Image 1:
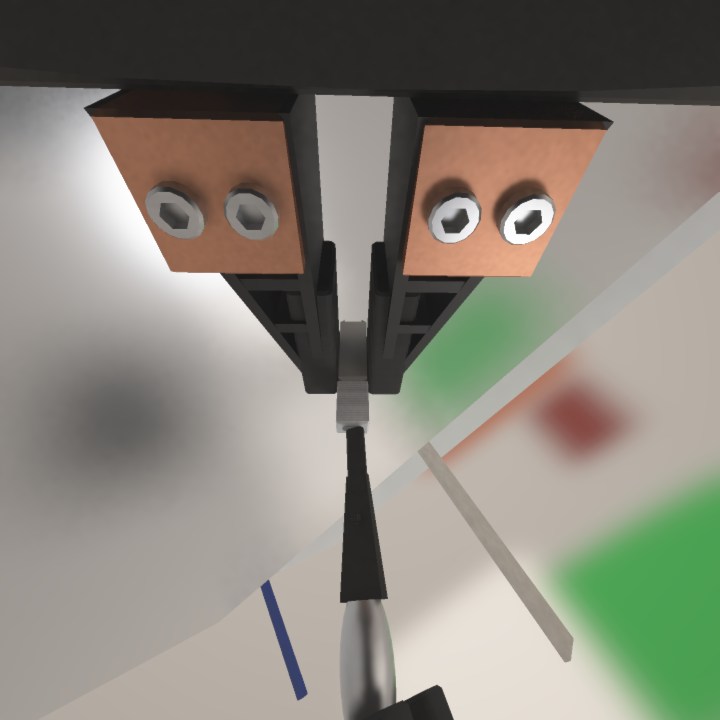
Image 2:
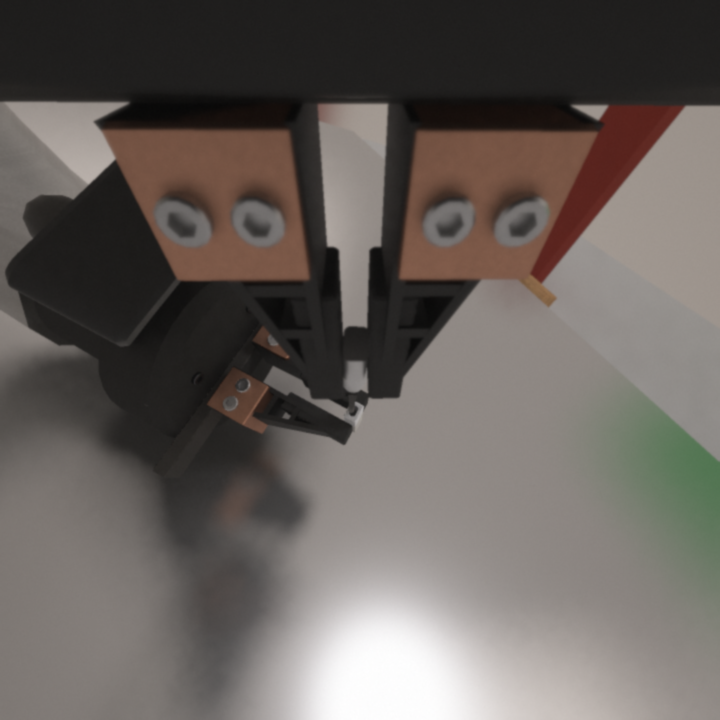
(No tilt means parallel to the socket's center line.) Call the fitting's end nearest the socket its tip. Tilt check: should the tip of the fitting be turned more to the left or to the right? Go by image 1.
right
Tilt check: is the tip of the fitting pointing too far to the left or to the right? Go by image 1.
left
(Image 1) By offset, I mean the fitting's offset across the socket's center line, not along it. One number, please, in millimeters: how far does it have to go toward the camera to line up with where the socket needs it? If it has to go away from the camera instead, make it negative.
-1.2 mm
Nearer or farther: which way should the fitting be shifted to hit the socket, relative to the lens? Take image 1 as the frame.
Farther
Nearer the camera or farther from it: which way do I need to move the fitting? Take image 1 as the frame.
Farther from it.
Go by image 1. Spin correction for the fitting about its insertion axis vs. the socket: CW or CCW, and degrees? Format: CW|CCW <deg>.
CW 26.8
